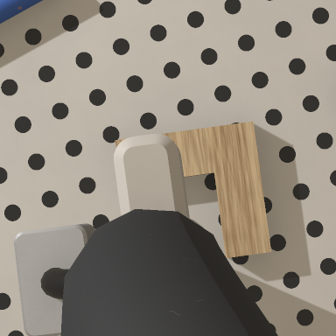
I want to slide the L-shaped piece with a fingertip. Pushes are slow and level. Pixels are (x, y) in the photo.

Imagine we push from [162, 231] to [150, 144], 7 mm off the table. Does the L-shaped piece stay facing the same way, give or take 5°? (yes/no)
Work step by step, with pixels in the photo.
In the photo, it goes mostly up.
The center of mass is at [208, 175].
The push's line passes left of the center of mass.
Pushing up, left of the center of mass, turns it clockwise.
Answer: no
